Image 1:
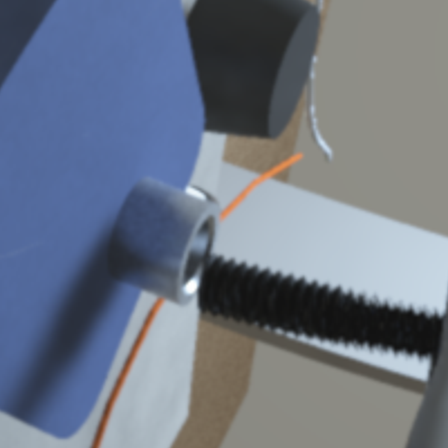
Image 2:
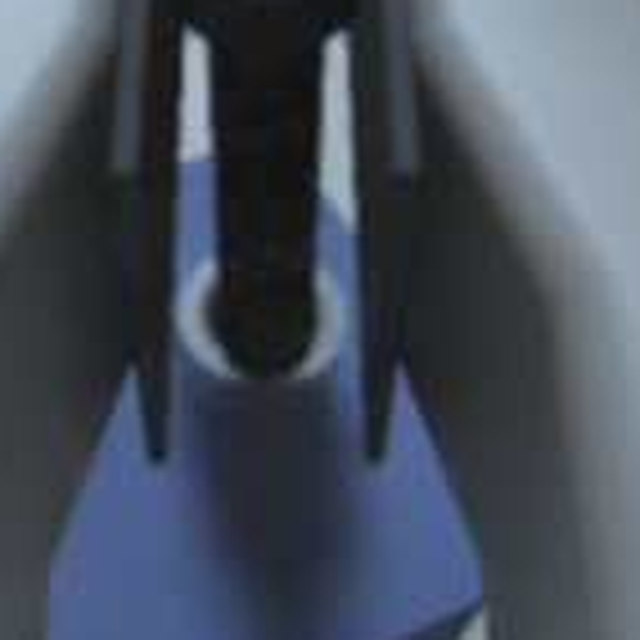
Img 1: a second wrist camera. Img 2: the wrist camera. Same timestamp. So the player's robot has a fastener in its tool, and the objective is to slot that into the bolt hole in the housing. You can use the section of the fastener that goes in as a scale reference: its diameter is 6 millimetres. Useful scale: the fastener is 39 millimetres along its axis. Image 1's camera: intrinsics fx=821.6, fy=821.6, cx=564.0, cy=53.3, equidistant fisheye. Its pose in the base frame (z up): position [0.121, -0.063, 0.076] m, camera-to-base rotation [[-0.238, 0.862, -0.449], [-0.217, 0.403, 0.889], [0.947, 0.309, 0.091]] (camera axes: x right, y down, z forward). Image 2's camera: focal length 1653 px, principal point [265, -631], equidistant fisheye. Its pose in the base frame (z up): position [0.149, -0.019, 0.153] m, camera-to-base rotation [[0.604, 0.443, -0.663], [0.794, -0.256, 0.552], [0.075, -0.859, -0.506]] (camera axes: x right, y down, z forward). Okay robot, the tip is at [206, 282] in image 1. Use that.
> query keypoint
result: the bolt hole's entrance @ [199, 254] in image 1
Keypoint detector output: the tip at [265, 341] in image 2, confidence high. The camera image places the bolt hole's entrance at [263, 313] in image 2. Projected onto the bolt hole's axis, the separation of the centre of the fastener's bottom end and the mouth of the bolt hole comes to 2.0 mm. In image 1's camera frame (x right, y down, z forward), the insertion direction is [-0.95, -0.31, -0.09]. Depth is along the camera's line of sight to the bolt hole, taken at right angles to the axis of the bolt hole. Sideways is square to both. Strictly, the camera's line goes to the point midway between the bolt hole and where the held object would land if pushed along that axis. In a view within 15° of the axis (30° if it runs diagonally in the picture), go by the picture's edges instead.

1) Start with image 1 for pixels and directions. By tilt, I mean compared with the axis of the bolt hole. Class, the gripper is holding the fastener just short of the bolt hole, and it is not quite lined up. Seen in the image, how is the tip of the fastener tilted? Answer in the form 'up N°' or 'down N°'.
down 5°
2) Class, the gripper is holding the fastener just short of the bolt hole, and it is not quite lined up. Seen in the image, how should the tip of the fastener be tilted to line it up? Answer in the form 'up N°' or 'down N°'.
up 5°
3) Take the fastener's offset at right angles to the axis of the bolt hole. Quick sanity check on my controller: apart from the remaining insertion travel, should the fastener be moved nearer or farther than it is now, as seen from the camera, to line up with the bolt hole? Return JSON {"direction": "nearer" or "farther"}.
{"direction": "farther"}
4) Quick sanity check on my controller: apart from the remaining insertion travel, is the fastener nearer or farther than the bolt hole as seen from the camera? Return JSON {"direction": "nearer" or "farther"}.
{"direction": "nearer"}
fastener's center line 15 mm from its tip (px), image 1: [359, 321]
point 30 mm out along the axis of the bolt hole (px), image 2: [308, 49]
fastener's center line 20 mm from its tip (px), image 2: [266, 162]
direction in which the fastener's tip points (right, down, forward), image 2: [0.00, 0.89, 0.46]
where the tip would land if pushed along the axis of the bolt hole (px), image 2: [263, 355]
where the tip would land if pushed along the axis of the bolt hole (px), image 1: [187, 275]
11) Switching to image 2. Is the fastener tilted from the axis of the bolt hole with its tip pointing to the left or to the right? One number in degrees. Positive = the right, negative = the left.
5
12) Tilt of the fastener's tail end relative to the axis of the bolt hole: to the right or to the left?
left
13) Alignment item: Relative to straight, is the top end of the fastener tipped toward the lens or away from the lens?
The top end is tipped 3° away from the lens.
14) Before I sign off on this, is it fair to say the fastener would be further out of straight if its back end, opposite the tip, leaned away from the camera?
Yes
